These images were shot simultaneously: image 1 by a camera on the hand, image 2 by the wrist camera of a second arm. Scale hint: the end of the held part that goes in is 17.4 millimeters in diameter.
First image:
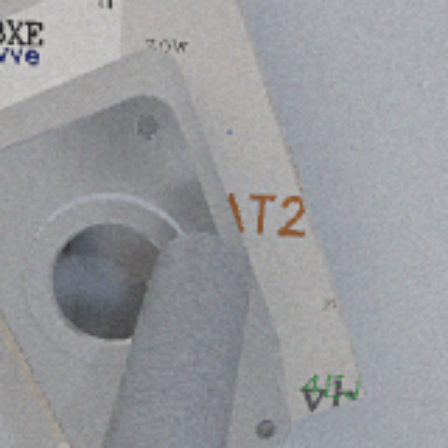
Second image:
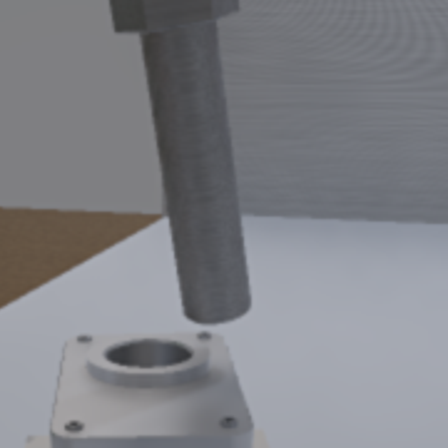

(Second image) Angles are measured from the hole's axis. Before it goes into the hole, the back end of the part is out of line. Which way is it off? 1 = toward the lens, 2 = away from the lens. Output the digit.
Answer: 1
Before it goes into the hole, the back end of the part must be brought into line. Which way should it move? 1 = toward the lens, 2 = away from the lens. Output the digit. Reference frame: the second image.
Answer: 2
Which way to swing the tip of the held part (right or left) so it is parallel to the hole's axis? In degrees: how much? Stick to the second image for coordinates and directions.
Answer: left, 8°
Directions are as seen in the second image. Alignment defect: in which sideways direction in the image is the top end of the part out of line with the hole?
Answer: Left
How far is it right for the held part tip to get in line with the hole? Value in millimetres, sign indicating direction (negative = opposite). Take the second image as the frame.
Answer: -17.9
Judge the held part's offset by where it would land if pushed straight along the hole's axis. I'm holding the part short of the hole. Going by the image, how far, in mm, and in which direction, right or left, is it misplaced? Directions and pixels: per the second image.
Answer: 17.9 mm, right
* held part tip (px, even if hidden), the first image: (202, 276)
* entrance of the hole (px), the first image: (111, 286)
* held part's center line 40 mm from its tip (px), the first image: (173, 407)
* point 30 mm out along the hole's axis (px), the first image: (99, 356)
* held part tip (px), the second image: (218, 312)
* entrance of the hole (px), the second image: (148, 352)
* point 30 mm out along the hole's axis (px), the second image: (146, 237)
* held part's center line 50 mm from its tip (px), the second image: (190, 114)
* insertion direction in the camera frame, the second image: [0.02, 0.94, 0.33]
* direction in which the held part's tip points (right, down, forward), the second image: [0.17, 0.90, 0.40]
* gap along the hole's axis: 10.3 mm
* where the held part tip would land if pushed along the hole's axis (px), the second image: (217, 351)
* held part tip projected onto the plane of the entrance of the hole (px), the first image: (202, 254)
